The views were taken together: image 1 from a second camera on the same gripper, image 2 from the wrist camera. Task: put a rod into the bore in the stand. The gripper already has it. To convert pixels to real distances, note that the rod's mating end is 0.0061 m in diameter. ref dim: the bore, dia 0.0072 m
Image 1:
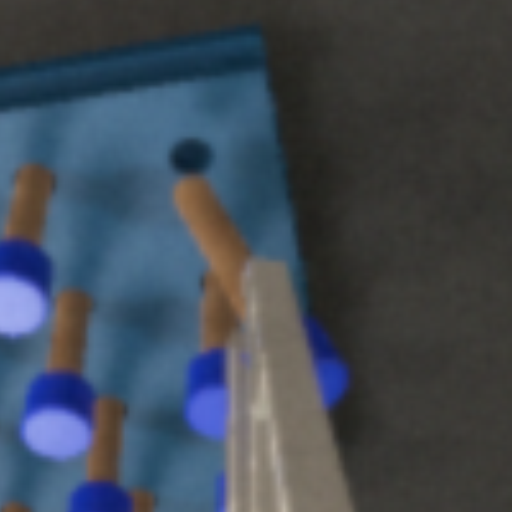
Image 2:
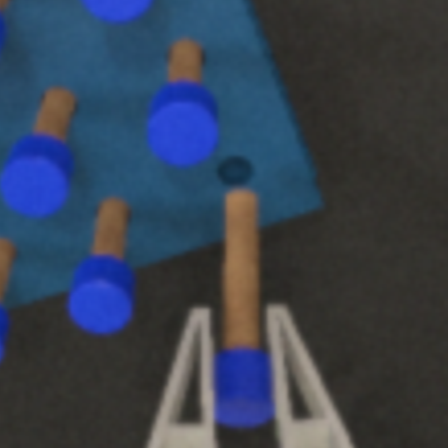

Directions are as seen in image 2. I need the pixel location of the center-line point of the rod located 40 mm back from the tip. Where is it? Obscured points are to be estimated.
[241, 386]
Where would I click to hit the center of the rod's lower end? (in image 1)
[190, 190]
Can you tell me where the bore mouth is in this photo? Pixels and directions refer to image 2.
[235, 172]
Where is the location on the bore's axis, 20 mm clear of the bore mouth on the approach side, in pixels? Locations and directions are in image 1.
[190, 229]
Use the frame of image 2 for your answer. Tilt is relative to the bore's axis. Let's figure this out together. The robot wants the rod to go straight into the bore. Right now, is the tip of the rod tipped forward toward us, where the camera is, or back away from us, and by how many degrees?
Forward toward us, 21.7 degrees.
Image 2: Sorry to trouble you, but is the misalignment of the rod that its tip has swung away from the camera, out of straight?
No
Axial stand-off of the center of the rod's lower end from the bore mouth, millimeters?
11 mm
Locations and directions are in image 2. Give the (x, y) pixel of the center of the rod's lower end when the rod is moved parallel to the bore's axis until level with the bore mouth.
[239, 171]
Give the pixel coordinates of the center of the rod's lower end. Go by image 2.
[241, 198]
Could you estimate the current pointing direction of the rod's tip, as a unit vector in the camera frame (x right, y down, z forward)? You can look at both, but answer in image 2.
[0.01, -0.81, 0.59]
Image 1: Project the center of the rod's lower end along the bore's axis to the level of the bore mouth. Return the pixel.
[191, 153]
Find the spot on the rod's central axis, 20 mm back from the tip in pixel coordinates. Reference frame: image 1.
[238, 272]
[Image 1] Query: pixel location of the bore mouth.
[191, 157]
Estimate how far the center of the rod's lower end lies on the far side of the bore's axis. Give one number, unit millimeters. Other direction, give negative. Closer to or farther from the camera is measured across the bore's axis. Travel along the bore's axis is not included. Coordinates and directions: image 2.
0
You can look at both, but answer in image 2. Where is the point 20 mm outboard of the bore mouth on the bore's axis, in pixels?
[238, 225]
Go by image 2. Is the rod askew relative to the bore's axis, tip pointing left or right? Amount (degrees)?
right, 2.6°
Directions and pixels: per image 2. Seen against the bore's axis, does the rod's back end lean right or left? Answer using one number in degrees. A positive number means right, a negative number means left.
-2.6
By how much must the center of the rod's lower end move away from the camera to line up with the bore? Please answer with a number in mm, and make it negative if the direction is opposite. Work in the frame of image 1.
1
